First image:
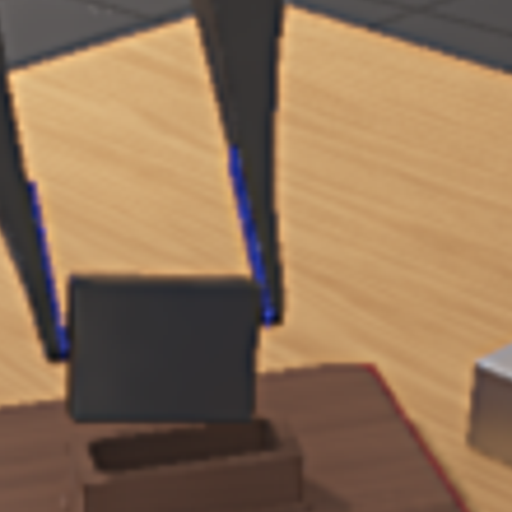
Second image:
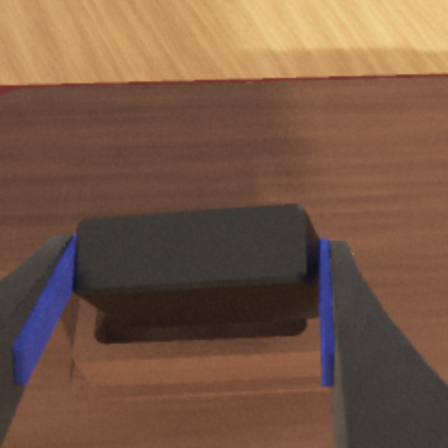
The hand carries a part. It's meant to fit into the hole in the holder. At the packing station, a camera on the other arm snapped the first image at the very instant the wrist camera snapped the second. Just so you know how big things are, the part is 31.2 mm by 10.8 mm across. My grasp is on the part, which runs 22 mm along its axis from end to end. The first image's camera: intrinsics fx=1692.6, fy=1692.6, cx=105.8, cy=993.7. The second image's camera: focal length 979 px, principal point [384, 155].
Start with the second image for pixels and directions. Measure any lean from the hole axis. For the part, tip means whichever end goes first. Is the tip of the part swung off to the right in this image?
Yes.
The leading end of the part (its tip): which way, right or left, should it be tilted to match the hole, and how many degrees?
Left, 10.4°
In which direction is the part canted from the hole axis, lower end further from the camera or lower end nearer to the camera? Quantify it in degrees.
12.7 deg further
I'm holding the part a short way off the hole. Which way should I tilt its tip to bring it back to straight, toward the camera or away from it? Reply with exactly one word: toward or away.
toward
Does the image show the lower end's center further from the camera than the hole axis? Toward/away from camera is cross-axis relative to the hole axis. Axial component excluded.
no
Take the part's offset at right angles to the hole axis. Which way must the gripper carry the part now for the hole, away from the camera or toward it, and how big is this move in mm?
Away from the camera, 1.4 mm.
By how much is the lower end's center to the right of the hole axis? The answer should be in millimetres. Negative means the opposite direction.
+4.0
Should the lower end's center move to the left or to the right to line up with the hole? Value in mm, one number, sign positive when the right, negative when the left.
-4.0
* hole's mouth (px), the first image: [184, 445]
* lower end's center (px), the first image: [158, 418]
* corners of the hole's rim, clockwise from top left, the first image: [84, 440], [268, 416], [285, 449], [96, 475]
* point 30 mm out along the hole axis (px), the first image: [180, 268]
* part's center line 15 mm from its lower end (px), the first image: [162, 323]
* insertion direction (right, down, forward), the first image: [0.05, 0.70, 0.71]
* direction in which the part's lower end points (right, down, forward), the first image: [-0.03, 0.87, 0.50]
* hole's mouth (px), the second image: [202, 304]
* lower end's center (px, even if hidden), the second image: [226, 289]
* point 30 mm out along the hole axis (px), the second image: [176, 194]
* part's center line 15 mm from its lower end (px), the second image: [201, 262]
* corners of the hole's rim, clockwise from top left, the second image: [101, 274], [306, 266], [307, 335], [92, 344]
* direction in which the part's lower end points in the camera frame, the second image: [0.08, 0.38, 0.92]
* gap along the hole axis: 5.2 mm
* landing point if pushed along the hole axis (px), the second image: [229, 306]
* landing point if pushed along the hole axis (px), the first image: [159, 447]
